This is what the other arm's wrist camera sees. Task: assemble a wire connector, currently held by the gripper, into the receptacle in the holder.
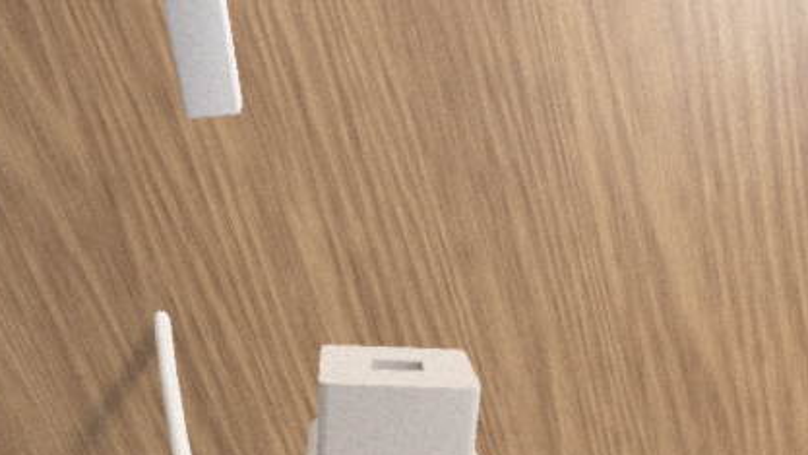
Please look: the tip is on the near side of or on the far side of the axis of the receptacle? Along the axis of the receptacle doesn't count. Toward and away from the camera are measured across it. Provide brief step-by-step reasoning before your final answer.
Tip at [214, 110], receptacle at [396, 365]
Gap along the axis ≈ 30.9 mm
Pushed straight in, it lands at [221, 343]
Its miss has a component of 17.3 px to the far side
Scale that way ≈ 1.93 px/mm
Offset = 17.3 / 1.93 = 9.0 mm
Answer: Far side
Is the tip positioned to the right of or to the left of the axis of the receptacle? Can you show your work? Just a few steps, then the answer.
Tip at [214, 110], receptacle at [396, 365]
Gap along the axis ≈ 30.9 mm
Pushed straight in, it lands at [221, 343]
Its miss has a component of 175.8 px left
Scale that way ≈ 7.03 px/mm
Offset = 175.8 / 7.03 = 25.0 mm
Answer: Left
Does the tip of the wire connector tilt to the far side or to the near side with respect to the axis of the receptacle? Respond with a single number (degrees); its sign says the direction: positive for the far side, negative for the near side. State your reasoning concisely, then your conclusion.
If it were straight, the wire connector would be seen about 89° from end-on
It's seen about 67° from end-on
Its tail end leans 89 - 67 = 22° to the near side, so its tip points to the far side
Answer: 22
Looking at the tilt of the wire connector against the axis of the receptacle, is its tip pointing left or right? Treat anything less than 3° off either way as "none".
Right
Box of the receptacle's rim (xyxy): [369, 359, 424, 371]
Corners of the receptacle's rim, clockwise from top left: [369, 359], [421, 361], [424, 371], [370, 369]
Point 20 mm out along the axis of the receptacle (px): [406, 214]
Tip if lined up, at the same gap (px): [412, 120]
